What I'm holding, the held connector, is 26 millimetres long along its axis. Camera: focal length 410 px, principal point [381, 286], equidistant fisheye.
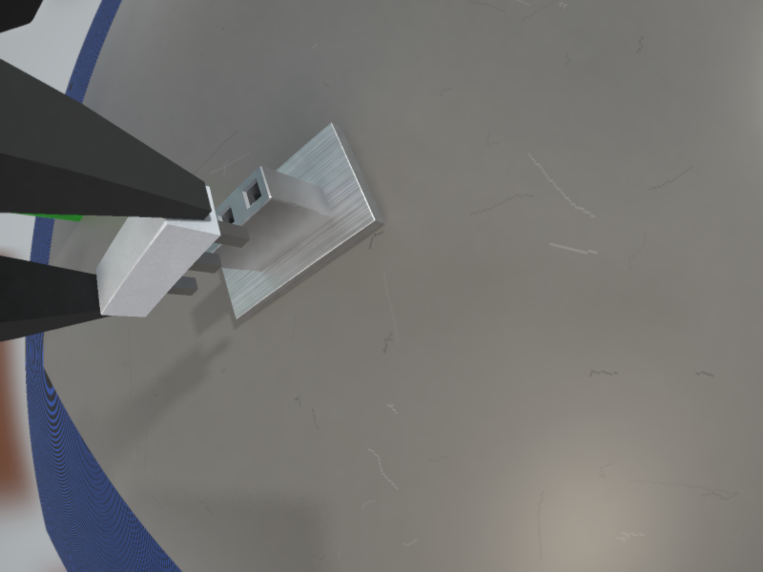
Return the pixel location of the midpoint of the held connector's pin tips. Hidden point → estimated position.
[216, 263]

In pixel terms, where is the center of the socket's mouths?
[225, 218]

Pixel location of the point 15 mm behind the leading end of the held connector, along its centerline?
[166, 256]

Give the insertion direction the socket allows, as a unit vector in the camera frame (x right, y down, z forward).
[0.52, 0.04, 0.85]

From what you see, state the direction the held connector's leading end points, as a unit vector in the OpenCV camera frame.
[0.52, 0.08, 0.85]

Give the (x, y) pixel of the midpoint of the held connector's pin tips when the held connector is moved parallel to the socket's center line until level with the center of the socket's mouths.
[237, 265]

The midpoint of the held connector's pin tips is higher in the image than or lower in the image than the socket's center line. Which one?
Lower

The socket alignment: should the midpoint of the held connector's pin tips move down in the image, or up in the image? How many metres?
0.012 m up

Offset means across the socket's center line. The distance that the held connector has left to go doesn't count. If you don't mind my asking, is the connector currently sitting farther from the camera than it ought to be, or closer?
closer

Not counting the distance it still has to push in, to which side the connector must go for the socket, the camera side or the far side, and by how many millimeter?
To the far side, 9 mm.

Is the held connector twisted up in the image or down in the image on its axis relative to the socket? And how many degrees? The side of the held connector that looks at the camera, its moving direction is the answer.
2° up

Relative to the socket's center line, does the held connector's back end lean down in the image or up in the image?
Up
